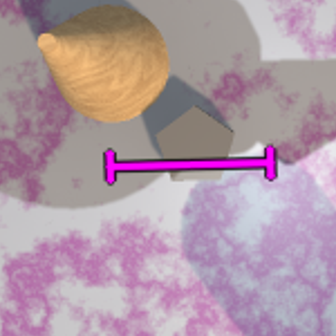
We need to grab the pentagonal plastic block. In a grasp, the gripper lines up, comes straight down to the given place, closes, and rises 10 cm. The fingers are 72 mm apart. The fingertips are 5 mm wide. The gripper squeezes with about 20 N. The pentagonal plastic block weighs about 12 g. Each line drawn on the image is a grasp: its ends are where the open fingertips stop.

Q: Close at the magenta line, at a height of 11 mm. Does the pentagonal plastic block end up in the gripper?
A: Yes
